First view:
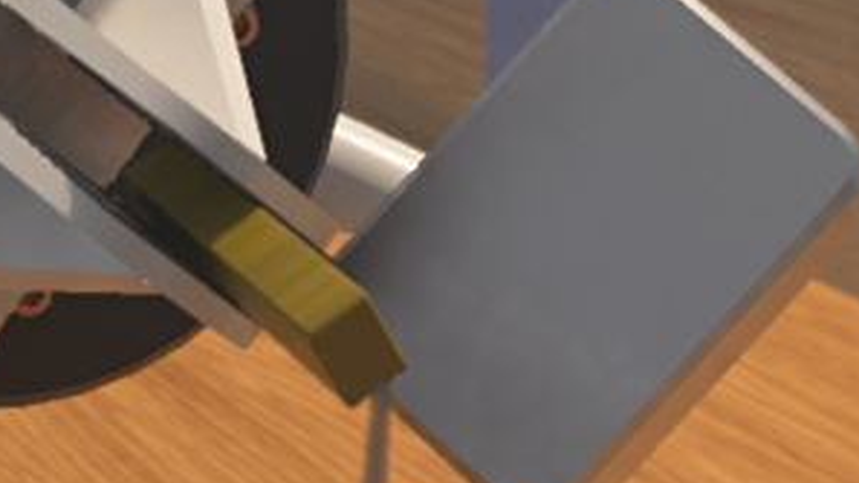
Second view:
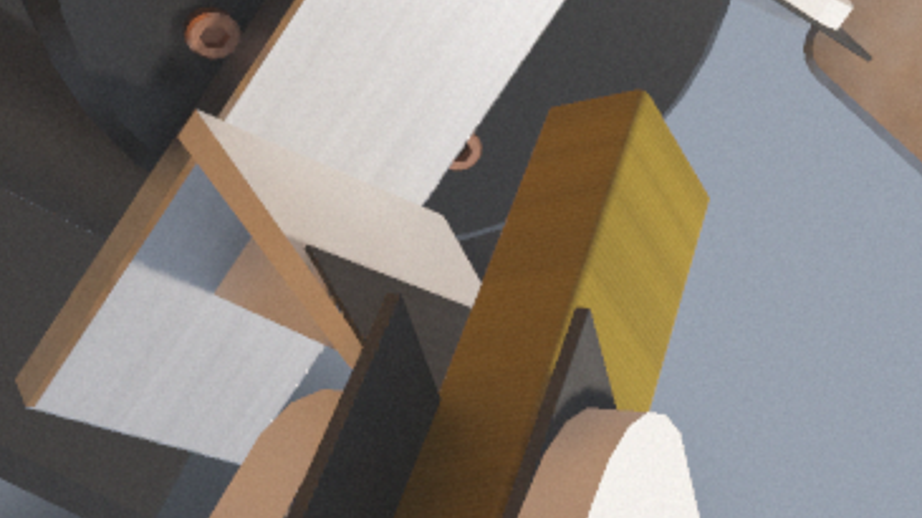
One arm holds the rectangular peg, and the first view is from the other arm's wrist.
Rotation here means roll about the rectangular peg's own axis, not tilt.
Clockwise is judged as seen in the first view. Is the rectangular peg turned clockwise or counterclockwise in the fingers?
clockwise
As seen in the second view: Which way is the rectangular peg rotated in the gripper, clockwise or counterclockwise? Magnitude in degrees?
18° counterclockwise
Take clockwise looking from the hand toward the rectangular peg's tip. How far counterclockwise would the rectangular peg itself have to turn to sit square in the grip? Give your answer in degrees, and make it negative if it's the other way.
-18
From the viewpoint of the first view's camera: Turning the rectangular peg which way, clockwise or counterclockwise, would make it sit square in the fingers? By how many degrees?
18° counterclockwise
